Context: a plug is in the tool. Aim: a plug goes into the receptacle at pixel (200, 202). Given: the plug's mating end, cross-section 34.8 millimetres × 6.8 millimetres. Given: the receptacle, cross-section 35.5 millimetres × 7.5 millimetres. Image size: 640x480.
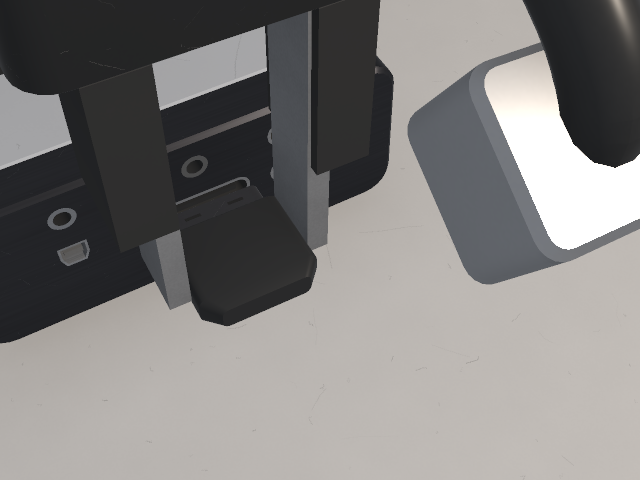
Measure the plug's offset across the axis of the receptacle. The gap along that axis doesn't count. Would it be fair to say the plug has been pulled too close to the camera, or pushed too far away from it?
pulled

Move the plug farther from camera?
Yes

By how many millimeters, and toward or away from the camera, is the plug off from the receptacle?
8.3 mm toward the camera.
